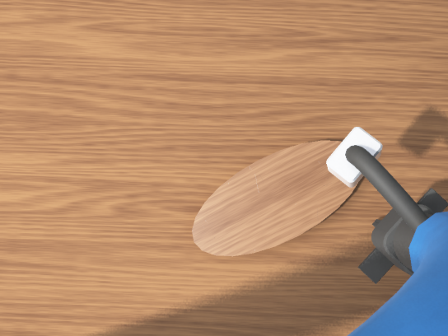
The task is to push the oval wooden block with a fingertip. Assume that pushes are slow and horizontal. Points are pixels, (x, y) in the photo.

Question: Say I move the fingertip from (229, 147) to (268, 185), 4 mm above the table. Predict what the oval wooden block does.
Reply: It slides along with almost no turn.
